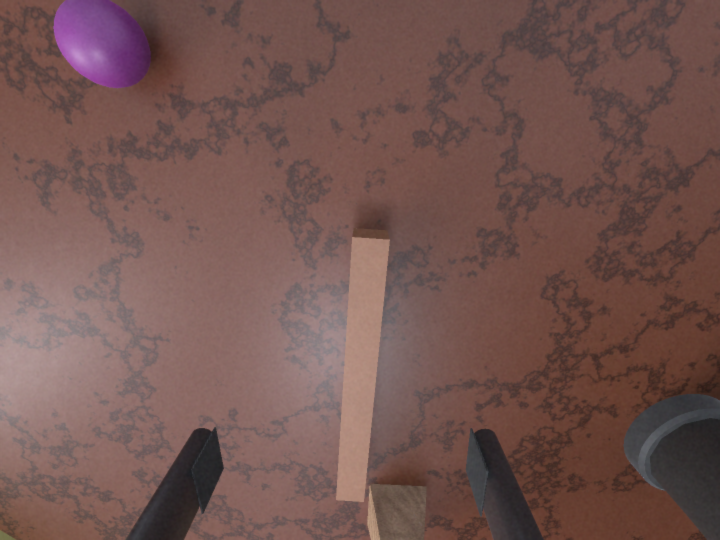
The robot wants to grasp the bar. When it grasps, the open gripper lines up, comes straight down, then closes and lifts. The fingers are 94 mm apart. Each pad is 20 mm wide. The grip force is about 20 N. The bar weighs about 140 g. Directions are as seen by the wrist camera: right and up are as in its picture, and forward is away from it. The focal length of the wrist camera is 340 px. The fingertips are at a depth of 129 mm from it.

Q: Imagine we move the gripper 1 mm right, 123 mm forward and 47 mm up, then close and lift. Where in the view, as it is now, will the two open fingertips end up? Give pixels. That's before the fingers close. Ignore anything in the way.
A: (289, 298) and (415, 297)

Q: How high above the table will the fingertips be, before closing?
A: 6 mm

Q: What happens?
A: It's held firmly, and lifts cleanly.

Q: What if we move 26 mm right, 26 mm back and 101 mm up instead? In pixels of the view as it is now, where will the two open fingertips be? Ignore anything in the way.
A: (270, 162) and (583, 157)

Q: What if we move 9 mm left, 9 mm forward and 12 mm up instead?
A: (207, 407) and (437, 407)

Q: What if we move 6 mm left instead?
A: (204, 448) and (451, 449)

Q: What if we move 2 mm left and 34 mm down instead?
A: (214, 536) and (461, 539)

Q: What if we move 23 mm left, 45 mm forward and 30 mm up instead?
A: (210, 344) and (393, 344)

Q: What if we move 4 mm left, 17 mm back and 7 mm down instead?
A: (186, 495) and (471, 497)

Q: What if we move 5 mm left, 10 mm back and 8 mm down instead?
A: (195, 485) and (463, 487)

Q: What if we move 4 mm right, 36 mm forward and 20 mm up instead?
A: (258, 369) and (452, 368)
